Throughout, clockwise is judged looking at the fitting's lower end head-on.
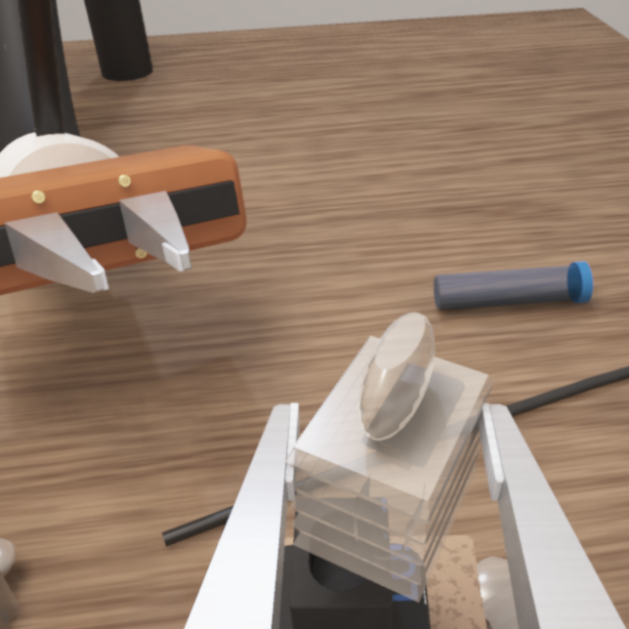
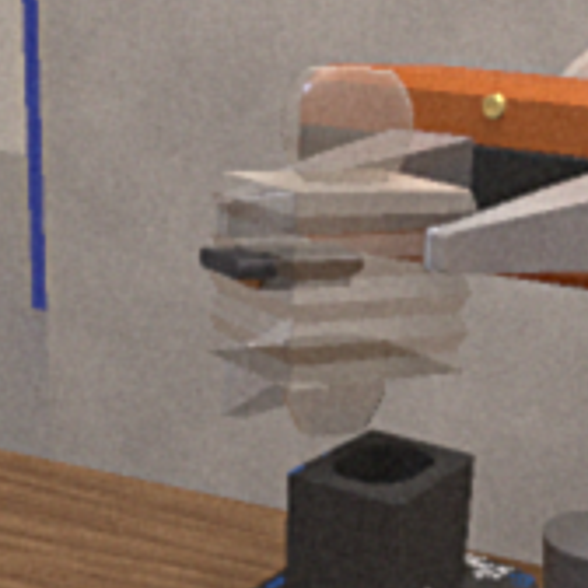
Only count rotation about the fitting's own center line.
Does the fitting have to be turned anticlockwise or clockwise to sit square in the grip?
clockwise
